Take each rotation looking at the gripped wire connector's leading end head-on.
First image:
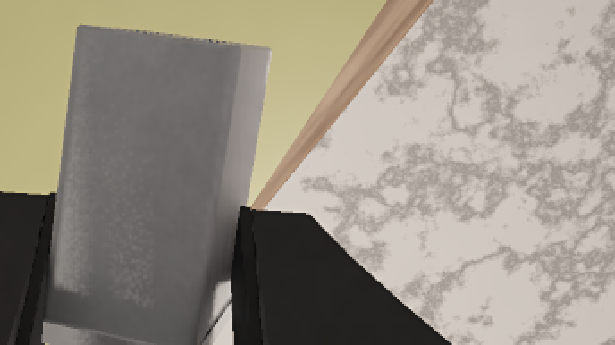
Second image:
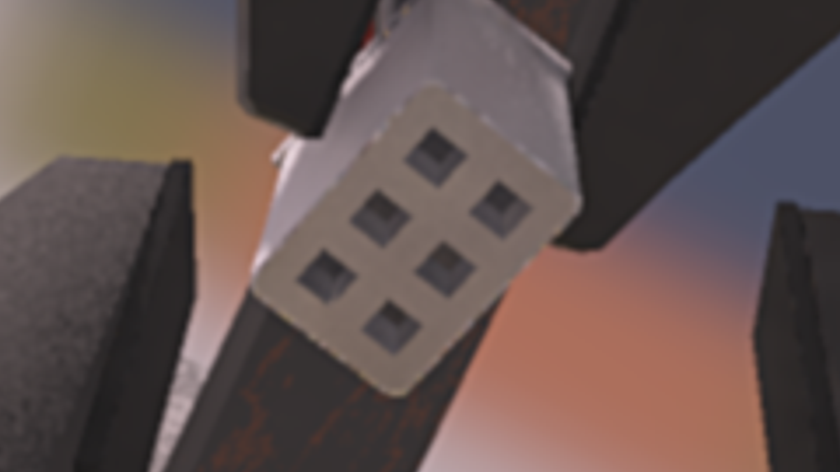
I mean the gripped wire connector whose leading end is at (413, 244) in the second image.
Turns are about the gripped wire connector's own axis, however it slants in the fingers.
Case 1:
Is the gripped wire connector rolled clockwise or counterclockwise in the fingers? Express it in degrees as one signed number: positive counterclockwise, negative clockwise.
-14
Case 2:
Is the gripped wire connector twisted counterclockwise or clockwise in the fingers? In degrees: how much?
clockwise, 14 deg
